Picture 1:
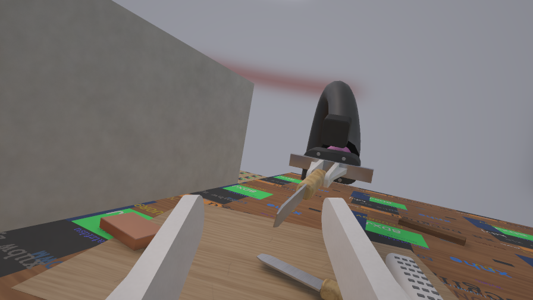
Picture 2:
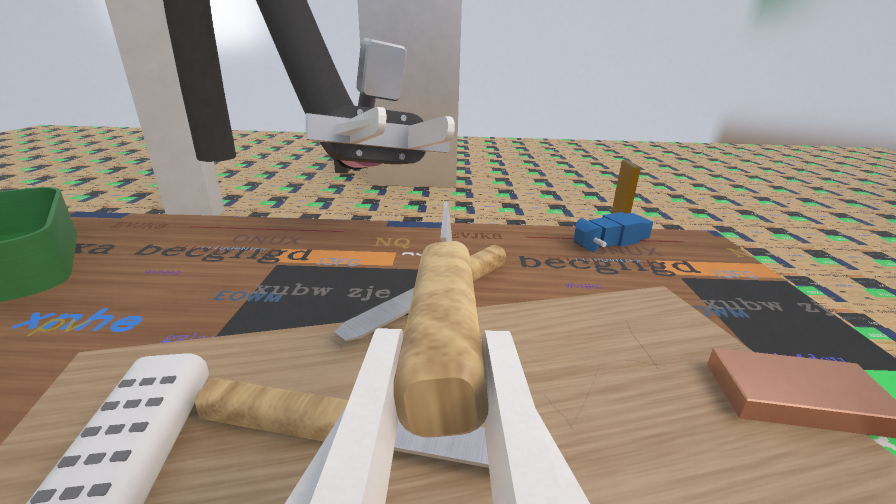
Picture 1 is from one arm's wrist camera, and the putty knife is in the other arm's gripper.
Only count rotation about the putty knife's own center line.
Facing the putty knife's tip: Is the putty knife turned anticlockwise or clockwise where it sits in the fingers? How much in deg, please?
clockwise, 8 degrees
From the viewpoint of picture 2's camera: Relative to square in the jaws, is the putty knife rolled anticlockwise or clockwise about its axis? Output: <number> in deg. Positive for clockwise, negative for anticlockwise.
-8
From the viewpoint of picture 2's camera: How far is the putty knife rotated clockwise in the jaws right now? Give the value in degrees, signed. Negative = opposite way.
-8
